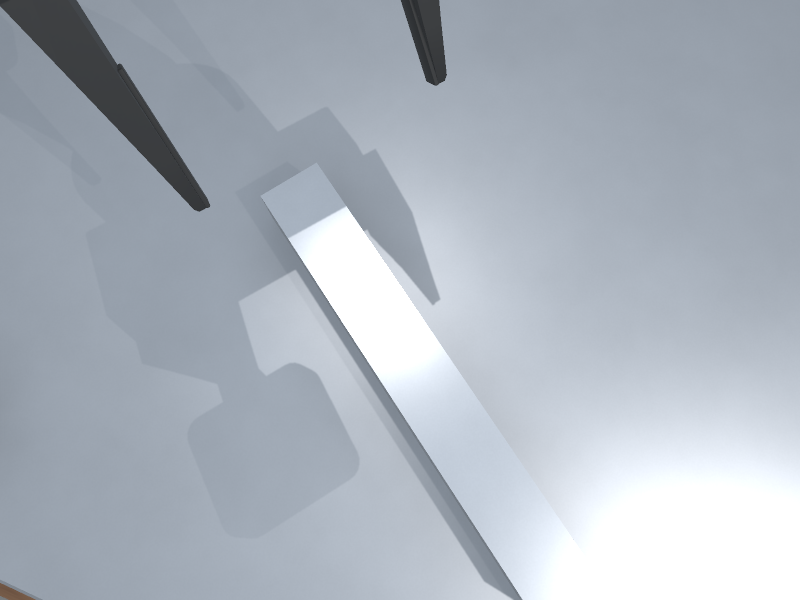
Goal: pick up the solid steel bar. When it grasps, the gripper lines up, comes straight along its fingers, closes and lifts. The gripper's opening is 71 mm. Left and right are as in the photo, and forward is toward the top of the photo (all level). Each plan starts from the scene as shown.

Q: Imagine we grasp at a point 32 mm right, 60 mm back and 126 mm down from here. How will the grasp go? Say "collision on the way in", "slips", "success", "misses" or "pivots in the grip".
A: success

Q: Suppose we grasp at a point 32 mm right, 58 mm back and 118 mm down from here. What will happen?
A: It's held firmly, and lifts cleanly.

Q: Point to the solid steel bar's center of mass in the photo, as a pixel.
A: (417, 377)
